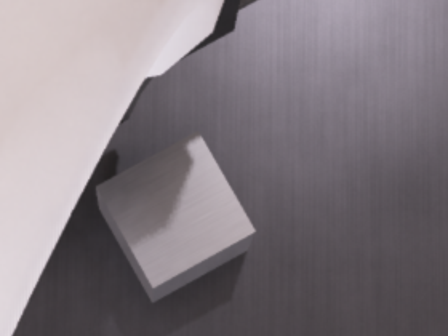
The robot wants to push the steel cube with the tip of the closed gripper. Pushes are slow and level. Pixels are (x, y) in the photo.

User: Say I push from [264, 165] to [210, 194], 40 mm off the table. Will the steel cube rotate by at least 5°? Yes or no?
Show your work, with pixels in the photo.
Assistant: In the photo, it goes mostly left.
The center of mass is at [174, 219]. Projected to the push's height, it's at [175, 213].
The push's line passes through the center of mass.
Pushing left, through the center of mass, slides it with almost no turn.
Answer: No
